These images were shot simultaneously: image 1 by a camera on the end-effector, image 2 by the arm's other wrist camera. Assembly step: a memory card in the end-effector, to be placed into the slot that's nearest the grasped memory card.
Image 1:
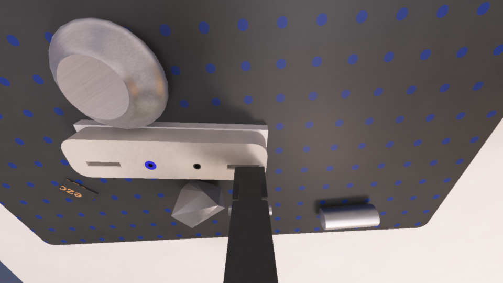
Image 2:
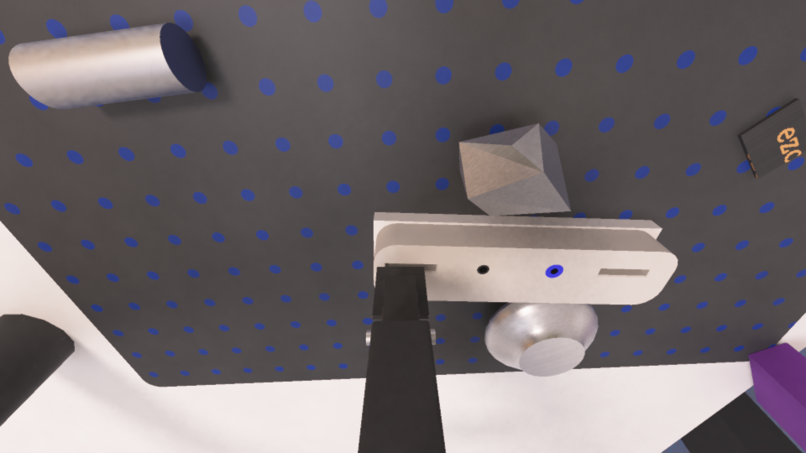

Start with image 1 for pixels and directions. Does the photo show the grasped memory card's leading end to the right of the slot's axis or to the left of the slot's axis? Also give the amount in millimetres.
right, 5.4 mm
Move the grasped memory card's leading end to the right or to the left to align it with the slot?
left
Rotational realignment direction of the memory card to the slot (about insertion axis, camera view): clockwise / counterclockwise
clockwise
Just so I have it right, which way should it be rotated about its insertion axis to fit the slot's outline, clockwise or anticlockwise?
Clockwise
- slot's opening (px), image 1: [243, 167]
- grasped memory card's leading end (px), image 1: [249, 167]
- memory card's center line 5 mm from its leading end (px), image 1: [249, 171]
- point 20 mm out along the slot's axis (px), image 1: [242, 185]
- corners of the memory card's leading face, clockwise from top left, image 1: [234, 166], [264, 166], [264, 168], [235, 168]
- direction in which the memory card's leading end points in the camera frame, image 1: [-0.02, -0.54, 0.84]
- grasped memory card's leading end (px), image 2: [400, 268]
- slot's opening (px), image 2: [411, 267]
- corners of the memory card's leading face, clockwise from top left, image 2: [376, 266], [424, 266], [423, 269], [377, 269]
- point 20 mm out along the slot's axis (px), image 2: [412, 296]
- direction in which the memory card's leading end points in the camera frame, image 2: [-0.01, -0.54, 0.84]
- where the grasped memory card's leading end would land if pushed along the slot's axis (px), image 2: [400, 267]
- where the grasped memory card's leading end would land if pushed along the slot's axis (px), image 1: [249, 167]
